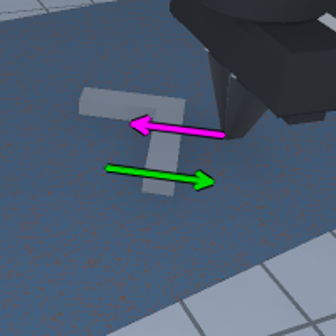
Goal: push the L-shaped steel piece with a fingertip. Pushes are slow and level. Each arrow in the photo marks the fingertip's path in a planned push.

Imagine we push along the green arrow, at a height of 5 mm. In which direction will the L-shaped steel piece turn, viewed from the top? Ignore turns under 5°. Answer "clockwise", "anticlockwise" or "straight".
anticlockwise
